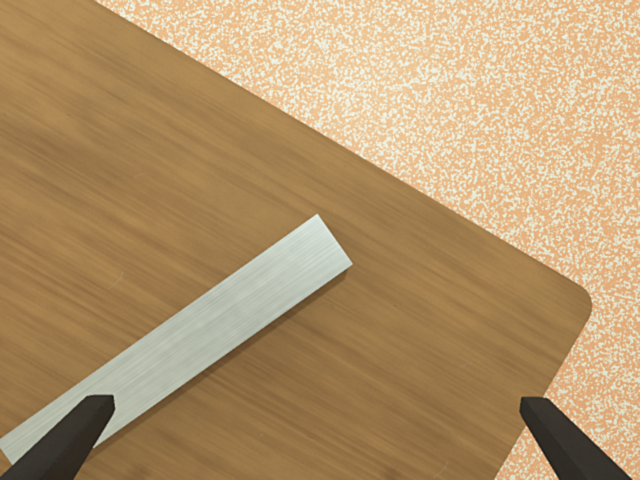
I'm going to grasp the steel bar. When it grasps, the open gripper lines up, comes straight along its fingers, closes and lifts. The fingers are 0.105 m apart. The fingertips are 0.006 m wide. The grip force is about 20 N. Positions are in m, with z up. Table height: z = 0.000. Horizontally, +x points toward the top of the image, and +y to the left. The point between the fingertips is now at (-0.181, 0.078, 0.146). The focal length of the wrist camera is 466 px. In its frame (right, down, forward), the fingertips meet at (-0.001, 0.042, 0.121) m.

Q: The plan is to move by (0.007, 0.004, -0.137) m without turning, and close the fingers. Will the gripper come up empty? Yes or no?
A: Yes
